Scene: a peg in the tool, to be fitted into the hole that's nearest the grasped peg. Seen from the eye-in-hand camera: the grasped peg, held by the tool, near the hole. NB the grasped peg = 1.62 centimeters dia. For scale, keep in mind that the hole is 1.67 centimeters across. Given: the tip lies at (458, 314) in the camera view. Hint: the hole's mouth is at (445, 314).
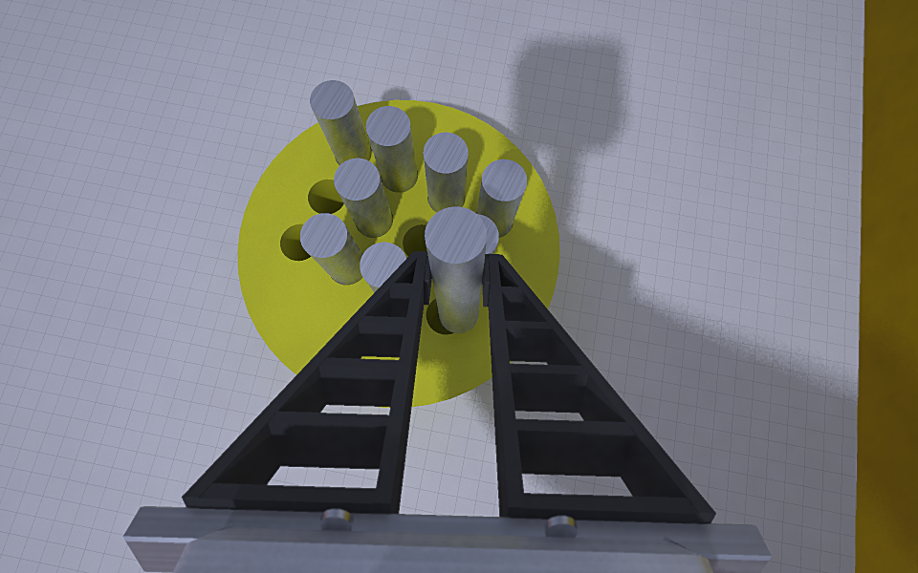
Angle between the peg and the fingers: 52°
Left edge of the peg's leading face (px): (439, 314)
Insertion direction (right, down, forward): [-0.02, 0.22, 0.98]
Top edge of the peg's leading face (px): (458, 295)
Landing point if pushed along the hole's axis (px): (458, 315)
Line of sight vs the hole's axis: 9°

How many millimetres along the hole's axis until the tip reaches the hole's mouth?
Hard to tell from nearly end-on: about 0 to 7 mm. A side view would settle it.

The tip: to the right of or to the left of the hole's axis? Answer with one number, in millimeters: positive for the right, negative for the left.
5.3

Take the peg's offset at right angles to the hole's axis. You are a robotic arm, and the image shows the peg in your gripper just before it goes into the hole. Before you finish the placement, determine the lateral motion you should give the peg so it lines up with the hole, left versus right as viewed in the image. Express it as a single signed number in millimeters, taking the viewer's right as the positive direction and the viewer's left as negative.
-5.3 mm

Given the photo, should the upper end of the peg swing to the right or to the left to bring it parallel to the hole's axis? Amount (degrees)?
Right, 2°

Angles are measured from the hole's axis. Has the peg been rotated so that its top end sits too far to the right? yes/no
no

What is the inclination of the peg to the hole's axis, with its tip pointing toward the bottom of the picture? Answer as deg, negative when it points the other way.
6
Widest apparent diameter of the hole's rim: 40 px
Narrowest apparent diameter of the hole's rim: 39 px
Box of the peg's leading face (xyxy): [439, 295, 478, 333]
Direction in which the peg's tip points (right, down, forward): [0.01, 0.31, 0.95]
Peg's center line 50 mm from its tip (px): (457, 272)
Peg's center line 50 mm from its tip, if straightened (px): (461, 287)
